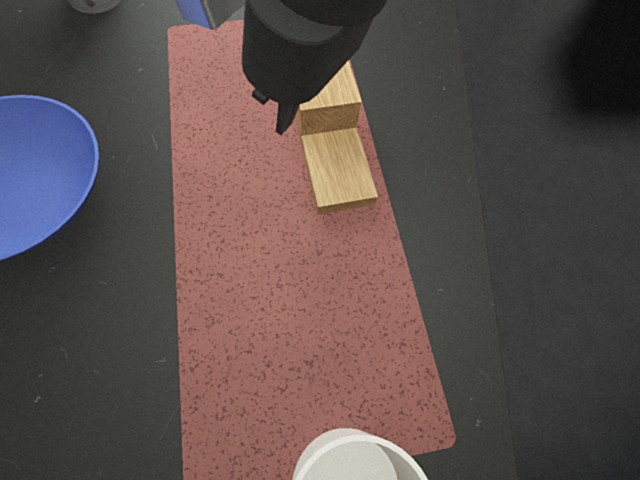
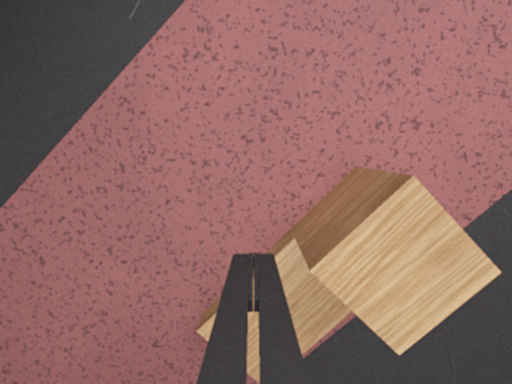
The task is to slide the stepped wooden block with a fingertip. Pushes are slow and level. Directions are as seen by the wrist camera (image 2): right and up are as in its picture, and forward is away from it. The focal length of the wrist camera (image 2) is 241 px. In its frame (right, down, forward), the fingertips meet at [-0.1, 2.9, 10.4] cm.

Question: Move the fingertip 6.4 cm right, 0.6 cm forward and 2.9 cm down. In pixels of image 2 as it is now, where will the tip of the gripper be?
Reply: [393, 318]

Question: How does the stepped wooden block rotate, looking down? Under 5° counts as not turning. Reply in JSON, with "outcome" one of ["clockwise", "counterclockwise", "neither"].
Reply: {"outcome": "neither"}
